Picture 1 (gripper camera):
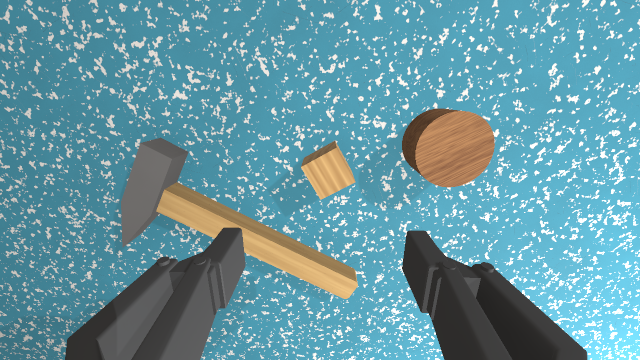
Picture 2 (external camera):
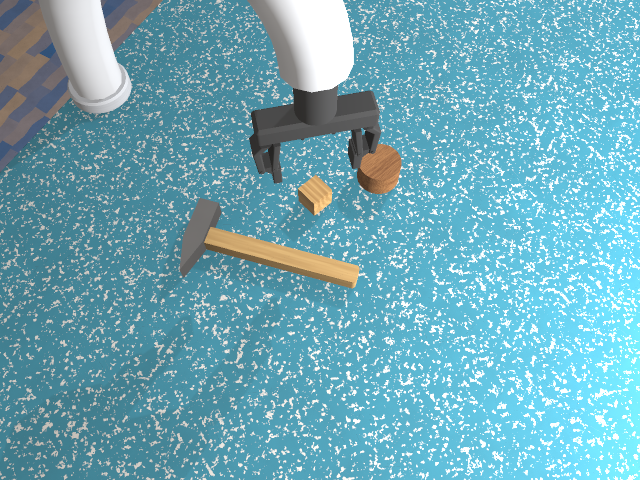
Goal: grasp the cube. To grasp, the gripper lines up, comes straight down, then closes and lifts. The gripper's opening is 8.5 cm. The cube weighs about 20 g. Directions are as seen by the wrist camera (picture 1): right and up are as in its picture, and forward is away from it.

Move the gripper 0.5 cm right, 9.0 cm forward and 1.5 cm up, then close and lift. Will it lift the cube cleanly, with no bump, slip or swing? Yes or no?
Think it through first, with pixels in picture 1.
Open fingertips: [280, 204] and [376, 205]
Their height above the table: 2.1 cm
Way in: clear.
The fingers overlap it by 1.1 cm from their tips.
They only catch its edge, so the first finger pushes it aside.
Answer: No

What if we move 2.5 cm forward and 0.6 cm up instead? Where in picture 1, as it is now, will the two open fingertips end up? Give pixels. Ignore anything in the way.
[255, 227] and [390, 229]

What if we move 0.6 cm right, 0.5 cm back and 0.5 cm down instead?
[253, 260] and [419, 263]

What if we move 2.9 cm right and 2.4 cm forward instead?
[301, 237] and [437, 239]

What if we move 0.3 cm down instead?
[244, 252] and [403, 255]

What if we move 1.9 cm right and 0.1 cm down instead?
[278, 250] and [439, 252]

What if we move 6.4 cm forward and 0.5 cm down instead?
[268, 232] and [376, 233]

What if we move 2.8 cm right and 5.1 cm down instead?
[296, 343] and [456, 347]
